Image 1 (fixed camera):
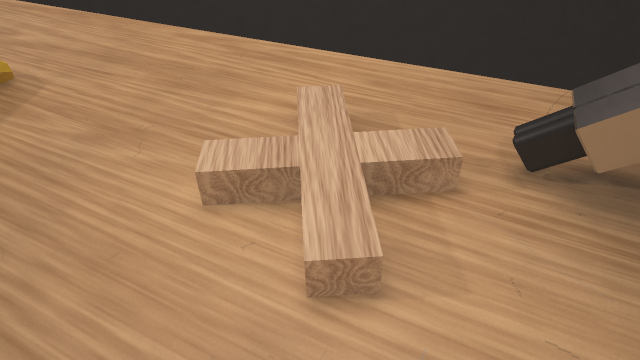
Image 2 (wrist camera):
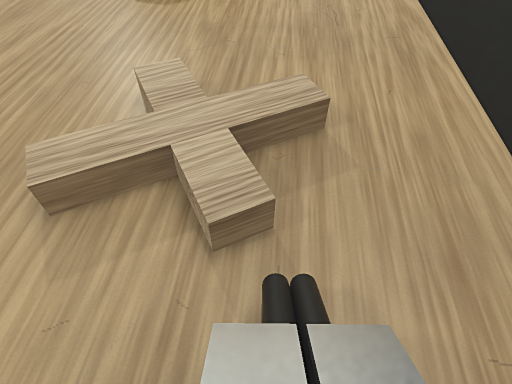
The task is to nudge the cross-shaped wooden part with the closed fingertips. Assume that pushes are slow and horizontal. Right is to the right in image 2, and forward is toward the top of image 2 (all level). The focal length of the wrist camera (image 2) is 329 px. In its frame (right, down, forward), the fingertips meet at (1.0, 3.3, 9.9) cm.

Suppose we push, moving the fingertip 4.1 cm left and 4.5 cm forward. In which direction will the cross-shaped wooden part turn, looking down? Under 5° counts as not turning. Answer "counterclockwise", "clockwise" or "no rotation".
clockwise

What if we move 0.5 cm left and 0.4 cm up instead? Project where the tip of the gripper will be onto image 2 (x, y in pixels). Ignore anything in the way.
(270, 296)
